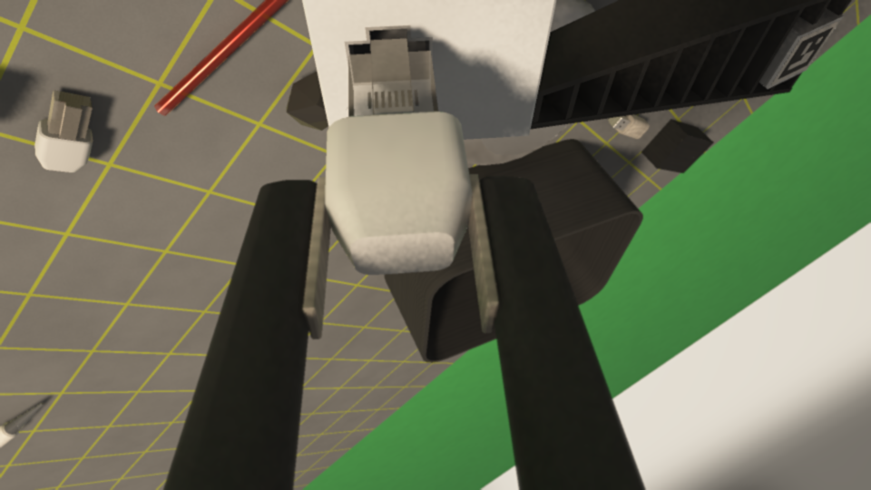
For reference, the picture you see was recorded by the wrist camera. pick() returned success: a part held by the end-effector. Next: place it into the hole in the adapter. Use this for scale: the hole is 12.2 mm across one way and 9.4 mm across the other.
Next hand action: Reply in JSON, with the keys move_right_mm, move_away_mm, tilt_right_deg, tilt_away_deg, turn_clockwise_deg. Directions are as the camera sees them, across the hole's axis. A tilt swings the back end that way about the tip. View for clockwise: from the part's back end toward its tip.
{"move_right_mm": 0.0, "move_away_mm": 2.5, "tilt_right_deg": 0, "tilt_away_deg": 0, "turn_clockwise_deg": 0}
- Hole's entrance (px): [390, 62]
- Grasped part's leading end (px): [391, 71]
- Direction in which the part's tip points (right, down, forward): [-0.09, -0.83, 0.56]
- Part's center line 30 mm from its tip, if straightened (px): [402, 239]
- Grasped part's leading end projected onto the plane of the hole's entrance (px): [389, 48]
